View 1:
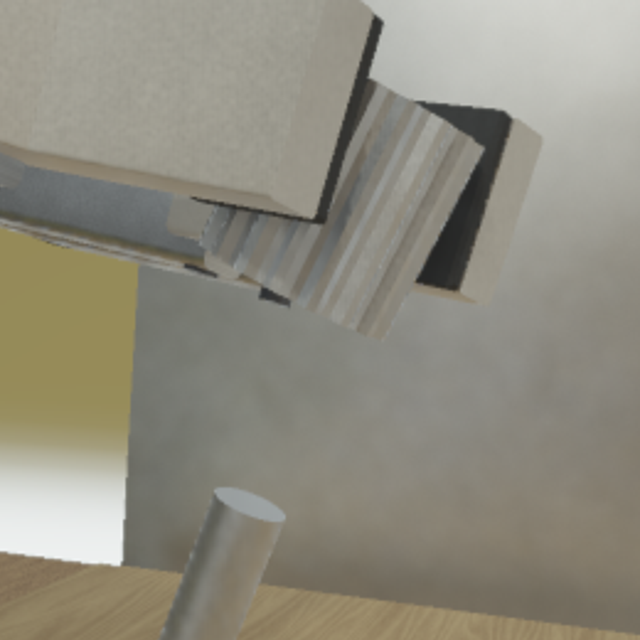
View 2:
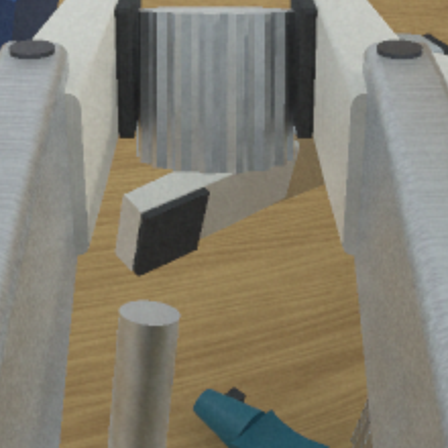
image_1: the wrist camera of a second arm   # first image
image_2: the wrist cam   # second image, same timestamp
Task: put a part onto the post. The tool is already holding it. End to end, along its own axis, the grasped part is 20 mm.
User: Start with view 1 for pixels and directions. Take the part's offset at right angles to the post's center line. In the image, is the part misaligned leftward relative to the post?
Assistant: Yes

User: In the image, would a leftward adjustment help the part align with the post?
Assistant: No

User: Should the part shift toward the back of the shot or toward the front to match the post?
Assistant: Toward the back

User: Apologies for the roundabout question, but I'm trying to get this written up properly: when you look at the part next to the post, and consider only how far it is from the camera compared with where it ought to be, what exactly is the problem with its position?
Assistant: It's too close to the camera

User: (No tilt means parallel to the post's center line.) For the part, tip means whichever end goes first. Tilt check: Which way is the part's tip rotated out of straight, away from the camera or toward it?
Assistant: The tip is rotated 3° toward the camera.

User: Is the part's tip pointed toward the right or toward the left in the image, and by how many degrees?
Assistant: Toward the left, 5°
